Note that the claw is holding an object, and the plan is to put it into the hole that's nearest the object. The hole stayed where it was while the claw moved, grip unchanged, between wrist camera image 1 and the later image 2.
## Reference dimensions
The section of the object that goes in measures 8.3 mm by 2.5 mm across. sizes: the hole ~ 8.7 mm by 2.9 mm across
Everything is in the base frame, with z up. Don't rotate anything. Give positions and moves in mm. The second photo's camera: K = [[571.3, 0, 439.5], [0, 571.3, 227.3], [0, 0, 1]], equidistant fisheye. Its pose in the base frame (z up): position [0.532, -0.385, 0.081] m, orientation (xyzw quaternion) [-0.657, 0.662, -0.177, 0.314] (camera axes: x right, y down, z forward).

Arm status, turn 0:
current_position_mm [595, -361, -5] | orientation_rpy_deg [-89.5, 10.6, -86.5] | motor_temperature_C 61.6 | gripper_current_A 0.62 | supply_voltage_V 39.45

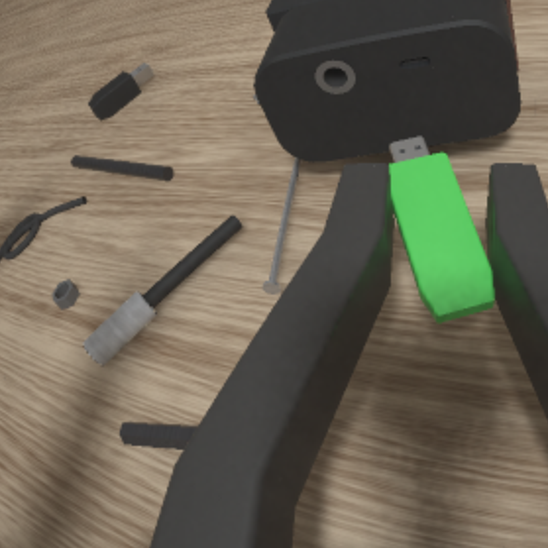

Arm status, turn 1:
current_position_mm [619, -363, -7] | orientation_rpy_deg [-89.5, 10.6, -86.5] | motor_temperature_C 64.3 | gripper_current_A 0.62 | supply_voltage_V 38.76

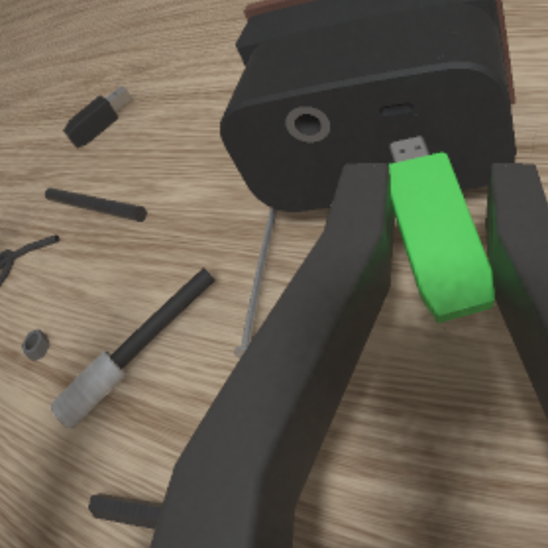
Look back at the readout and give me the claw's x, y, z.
[619, -363, -7]
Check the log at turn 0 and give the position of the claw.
[595, -361, -5]
